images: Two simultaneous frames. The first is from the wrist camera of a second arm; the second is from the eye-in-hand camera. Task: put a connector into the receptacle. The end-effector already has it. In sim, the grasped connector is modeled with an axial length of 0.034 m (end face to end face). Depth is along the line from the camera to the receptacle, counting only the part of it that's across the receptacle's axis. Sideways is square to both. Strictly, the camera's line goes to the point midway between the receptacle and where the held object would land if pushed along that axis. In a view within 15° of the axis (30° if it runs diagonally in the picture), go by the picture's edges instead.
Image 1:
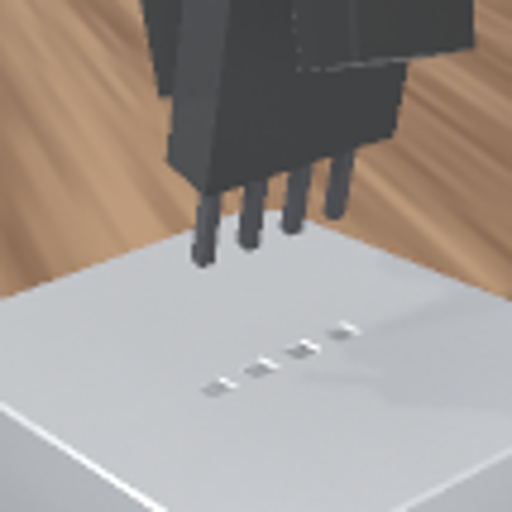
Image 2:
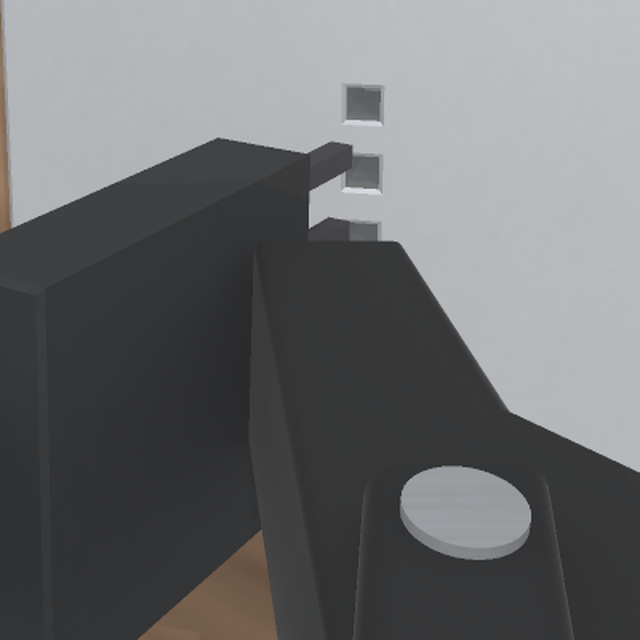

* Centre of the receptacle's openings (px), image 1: (279, 358)
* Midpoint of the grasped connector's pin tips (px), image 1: (269, 237)
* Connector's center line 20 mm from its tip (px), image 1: (297, 53)
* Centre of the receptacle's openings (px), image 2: (361, 207)
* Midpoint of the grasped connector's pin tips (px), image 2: (337, 267)
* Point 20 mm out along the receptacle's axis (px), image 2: (312, 306)
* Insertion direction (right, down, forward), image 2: [0.30, -0.24, 0.92]
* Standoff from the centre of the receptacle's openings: 0.0123 m
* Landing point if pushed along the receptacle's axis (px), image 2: (364, 210)
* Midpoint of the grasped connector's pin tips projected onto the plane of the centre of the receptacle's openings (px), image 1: (279, 356)
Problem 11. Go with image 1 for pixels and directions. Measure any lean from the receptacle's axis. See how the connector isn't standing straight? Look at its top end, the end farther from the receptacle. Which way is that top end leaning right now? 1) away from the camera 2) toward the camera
2
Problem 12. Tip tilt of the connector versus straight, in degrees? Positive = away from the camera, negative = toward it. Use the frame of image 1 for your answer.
+14°
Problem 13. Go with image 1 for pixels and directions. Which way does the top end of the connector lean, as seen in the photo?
Right
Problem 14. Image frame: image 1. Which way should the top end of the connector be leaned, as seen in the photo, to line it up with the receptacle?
Left
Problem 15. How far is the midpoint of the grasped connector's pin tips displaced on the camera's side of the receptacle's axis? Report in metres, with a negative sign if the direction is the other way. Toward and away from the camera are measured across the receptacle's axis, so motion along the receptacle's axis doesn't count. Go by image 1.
-0.0004
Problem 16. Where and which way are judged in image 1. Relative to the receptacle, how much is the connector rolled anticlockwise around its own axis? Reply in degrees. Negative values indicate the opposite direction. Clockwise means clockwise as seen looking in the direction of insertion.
-1
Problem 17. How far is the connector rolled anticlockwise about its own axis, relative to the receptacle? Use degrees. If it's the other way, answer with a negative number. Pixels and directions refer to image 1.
-1
